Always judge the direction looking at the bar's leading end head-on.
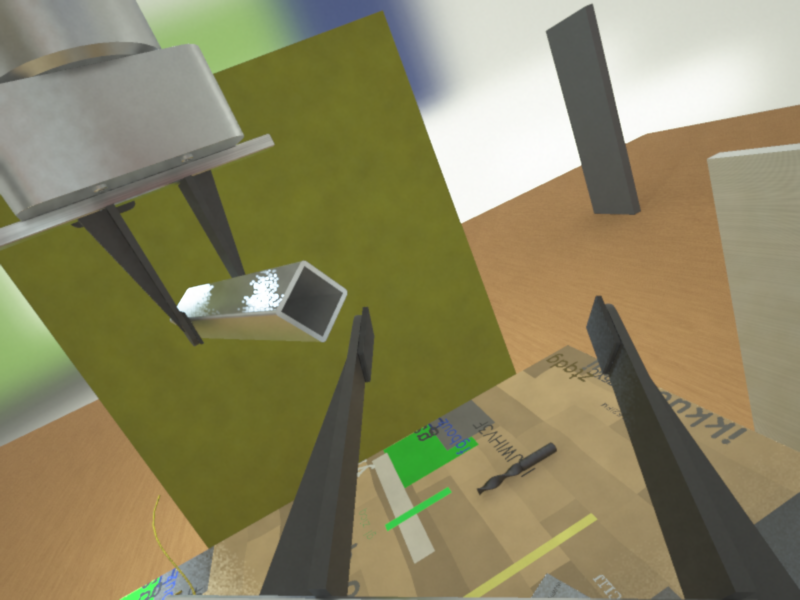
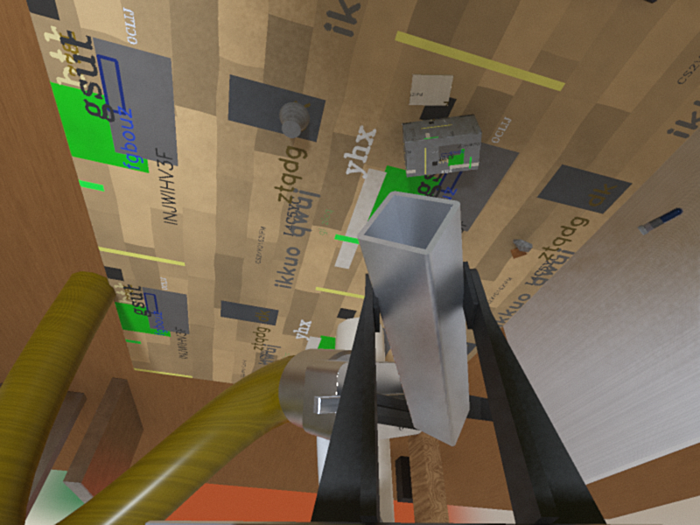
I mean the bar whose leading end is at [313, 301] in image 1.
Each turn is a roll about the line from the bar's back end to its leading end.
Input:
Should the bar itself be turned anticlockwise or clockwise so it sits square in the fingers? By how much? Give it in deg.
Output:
Clockwise, 30 degrees
